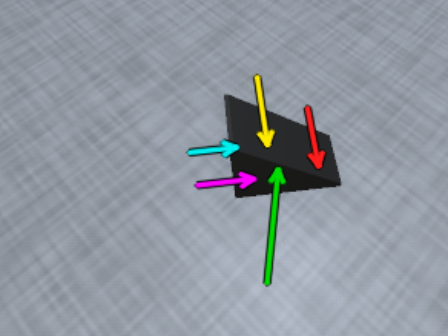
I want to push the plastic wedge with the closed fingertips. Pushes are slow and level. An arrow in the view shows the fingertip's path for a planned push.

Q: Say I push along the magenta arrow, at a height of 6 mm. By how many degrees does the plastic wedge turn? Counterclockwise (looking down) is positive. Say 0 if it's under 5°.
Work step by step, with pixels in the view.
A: The push goes from (197, 185) to (253, 178).
In the view, it goes mostly right.
The center of mass is at (269, 152). Projected to the push's height, it's at (269, 162).
The push's line passes below the center of mass.
Pushing right, below the center of mass, turns it counterclockwise.
Answer: 19
